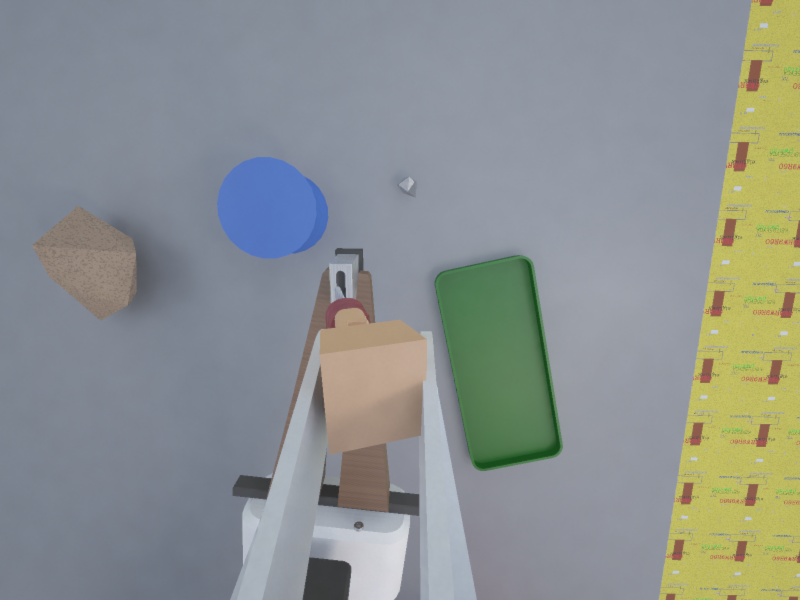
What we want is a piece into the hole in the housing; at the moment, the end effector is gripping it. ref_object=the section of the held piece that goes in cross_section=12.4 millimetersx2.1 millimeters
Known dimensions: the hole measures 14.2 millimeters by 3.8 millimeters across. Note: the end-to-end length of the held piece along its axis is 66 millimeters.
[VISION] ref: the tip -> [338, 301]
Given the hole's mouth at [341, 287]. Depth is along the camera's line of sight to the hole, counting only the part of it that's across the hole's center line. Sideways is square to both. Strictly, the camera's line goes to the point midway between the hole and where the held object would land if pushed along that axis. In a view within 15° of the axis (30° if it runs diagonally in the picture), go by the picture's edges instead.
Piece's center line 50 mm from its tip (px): [363, 363]
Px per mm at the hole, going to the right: 2.5
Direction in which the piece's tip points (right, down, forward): [-0.28, -0.31, 0.91]
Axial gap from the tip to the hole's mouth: 12.4 mm
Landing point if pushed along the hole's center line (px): [343, 292]

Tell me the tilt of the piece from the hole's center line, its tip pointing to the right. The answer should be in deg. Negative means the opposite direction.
-15

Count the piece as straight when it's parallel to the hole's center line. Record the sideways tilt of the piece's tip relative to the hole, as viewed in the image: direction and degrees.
Left, 15°

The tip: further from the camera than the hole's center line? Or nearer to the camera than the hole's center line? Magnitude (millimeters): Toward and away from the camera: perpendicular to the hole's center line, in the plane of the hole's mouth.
Further, 1.1 mm

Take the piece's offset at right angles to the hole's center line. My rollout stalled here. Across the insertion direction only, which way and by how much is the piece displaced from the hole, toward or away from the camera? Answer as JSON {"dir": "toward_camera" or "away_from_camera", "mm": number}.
{"dir": "away_from_camera", "mm": 1.1}
